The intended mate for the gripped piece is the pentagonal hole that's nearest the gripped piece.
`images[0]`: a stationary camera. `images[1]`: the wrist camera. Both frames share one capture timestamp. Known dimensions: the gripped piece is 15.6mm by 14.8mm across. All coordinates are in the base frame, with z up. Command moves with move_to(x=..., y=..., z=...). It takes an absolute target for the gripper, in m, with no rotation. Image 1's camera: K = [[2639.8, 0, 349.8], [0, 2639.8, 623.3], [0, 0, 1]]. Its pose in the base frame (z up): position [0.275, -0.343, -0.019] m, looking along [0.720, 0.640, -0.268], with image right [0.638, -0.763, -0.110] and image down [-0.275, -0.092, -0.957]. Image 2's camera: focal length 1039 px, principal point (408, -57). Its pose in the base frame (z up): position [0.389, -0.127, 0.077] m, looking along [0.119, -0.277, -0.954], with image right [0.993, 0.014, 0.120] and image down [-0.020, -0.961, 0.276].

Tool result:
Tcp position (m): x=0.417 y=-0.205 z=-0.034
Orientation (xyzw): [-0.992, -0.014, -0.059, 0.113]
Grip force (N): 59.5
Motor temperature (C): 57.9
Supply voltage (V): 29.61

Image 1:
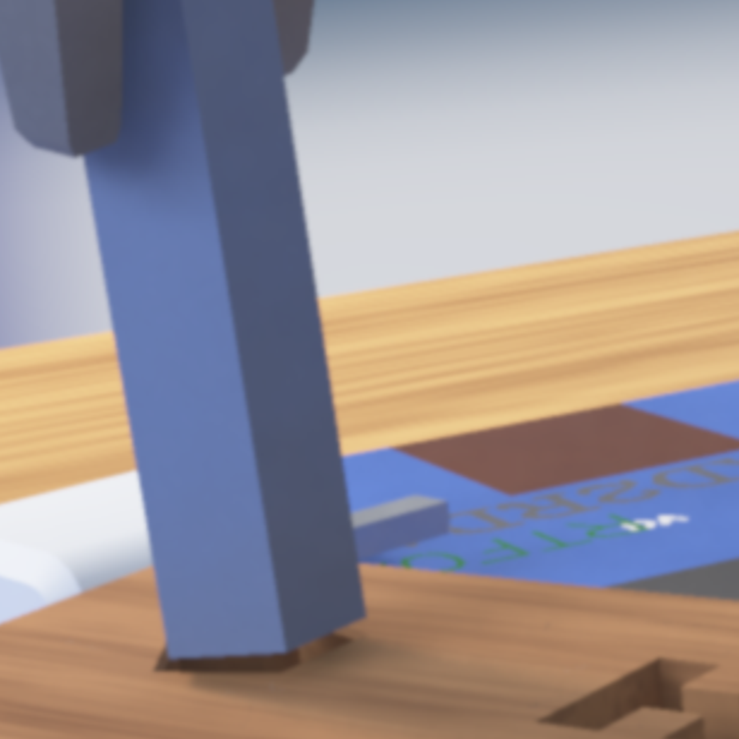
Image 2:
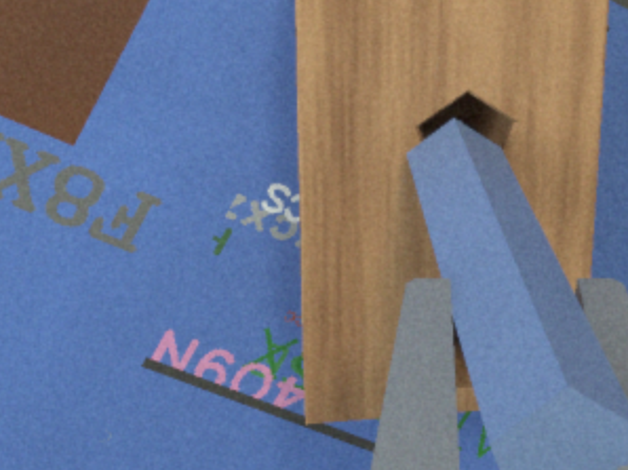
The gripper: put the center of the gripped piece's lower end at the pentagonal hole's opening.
move_to(x=0.419, y=-0.202, z=-0.036)
